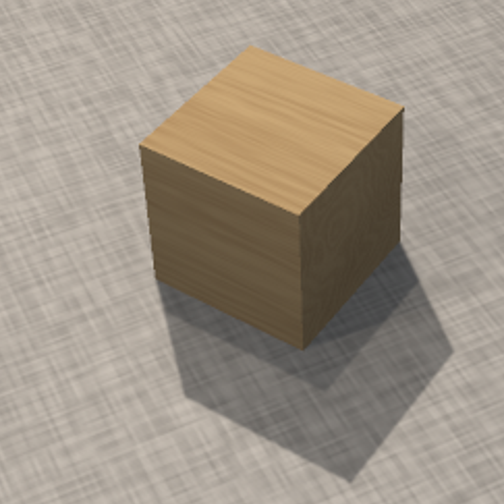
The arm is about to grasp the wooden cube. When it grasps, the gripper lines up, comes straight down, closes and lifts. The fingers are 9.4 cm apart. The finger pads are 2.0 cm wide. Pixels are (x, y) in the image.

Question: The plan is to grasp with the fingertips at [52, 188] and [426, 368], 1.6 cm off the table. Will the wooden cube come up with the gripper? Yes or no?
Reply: Yes
